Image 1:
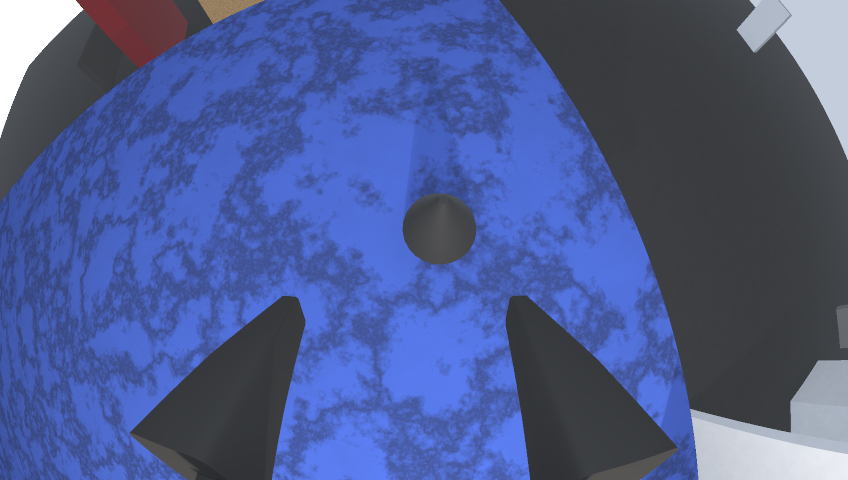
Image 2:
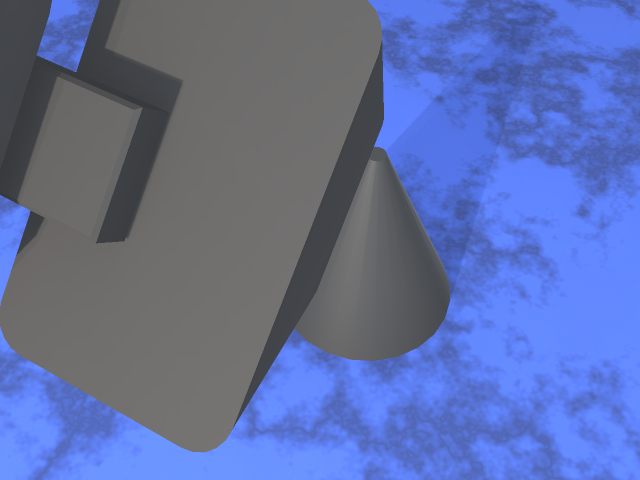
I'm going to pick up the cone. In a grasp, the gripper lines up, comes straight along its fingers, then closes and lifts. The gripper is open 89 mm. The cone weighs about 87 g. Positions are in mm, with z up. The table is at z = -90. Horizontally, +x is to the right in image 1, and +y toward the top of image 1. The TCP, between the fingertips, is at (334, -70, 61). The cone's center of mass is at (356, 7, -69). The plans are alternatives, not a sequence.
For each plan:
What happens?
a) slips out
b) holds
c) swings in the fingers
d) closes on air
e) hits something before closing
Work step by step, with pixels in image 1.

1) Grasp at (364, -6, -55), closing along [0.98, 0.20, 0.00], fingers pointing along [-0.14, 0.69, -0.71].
Open fingertips: (396, 243) and (504, 221)
Their height above the table: 35 mm
Way in: clear.
The fingers overlap it by 8 mm from their tips.
They meet a corner or a slope.
That's too steep for friction to hold.
Answer: a

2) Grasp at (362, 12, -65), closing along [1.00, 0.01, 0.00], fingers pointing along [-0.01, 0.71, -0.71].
Open fingertips: (395, 215) and (500, 214)
Their height above the table: 25 mm
Way in: clear.
The fingers overlap it by 31 mm from their tips.
Width at the pads: 49 mm
Once gripped, the pads press on it about 20° from head-on.
Weight: about 87 g
Center of mass: (440, 221)
The pads can hold that.
Answer: b

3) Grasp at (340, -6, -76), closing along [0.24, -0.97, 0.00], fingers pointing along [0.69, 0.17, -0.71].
Open fingertips: (409, 191) and (435, 288)
Their height above the table: 14 mm
Way in: clear.
The fingers overlap it by 13 mm from their tips.
They meet a corner or a slope.
That's too steep for friction to hold.
Answer: a

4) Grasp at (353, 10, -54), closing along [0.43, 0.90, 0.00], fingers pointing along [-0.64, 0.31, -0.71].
Open fingertips: (413, 262) and (460, 168)
Their height above the table: 36 mm
Way in: clear.
The fingers overlap it by 26 mm from their tips.
Width at the pads: 39 mm
Once gripped, the pads press on it about 25° from head-on.
Weight: about 87 g
Center of mass: (440, 221)
The pads can hold that.
Answer: b

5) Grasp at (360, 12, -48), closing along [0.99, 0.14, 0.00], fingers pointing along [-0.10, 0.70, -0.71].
Open fingertips: (391, 215) and (501, 201)
Their height above the table: 42 mm
Way in: clear.
The fingers overlap it by 24 mm from their tips.
Width at the pads: 36 mm
Once gripped, the pads press on it about 20° from head-on.
Weight: about 87 g
Center of mass: (440, 221)
The pads can hold that.
Answer: b

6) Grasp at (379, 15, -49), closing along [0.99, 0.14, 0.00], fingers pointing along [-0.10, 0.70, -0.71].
Open fingertips: (415, 212) and (523, 198)
Their height above the table: 41 mm
Way in: clear.
The fingers overlap it by 25 mm from their tips.
Width at the pads: 37 mm
Once gripped, the pads press on it about 25° from head-on.
Weight: about 87 g
Center of mass: (440, 221)
The pads can hold that.
Answer: b

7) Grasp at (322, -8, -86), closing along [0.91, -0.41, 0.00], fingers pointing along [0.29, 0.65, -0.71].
Open fingertips: (358, 224) and (448, 263)
Their height above the table: 4 mm
Way in: a finger hits the table at (349, 230).
Answer: e
